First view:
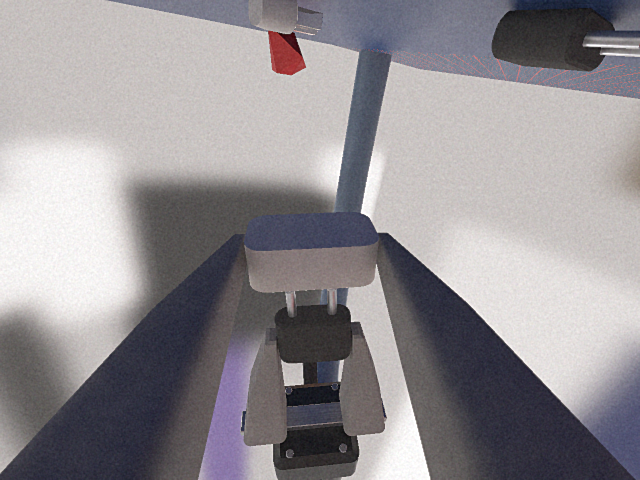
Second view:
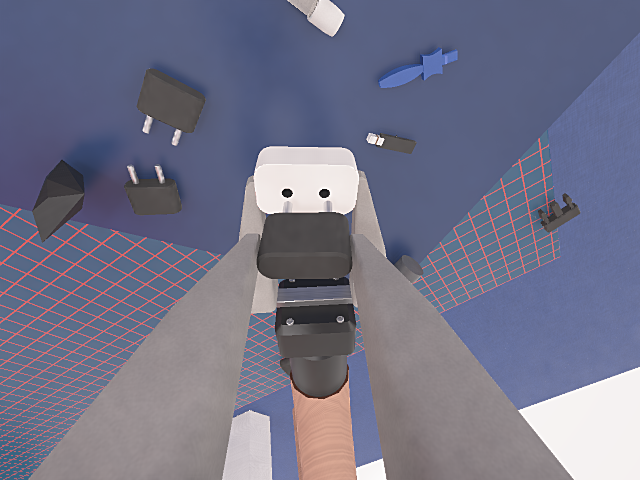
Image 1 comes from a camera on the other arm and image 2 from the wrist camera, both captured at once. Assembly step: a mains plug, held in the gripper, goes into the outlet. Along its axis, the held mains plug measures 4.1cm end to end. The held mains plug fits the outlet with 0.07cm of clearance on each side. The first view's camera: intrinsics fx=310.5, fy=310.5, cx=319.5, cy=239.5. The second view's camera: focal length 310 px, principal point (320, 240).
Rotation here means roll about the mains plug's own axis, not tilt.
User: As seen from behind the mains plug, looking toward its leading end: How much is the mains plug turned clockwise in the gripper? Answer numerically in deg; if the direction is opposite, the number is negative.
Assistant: -3

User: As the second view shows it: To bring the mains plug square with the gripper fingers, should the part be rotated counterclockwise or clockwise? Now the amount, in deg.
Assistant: 3° clockwise

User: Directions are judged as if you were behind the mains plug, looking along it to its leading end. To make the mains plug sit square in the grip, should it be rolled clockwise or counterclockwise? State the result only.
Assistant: clockwise
